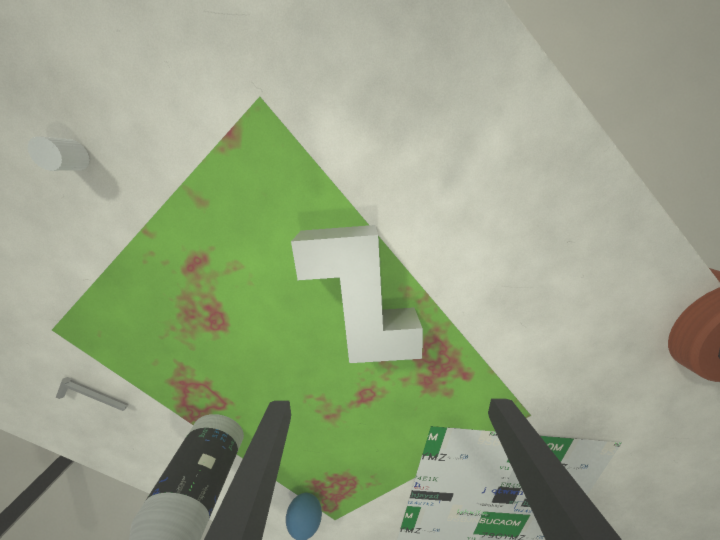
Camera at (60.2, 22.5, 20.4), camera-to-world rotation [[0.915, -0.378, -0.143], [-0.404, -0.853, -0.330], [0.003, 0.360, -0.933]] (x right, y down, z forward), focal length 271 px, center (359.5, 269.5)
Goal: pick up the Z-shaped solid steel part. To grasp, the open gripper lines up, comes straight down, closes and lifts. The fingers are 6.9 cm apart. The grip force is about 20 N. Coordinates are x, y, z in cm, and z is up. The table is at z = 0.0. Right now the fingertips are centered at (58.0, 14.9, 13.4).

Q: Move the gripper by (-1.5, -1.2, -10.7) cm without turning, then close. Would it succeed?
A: Yes.

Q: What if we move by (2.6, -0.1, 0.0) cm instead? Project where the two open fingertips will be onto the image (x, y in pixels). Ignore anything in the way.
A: (359, 385) and (565, 383)
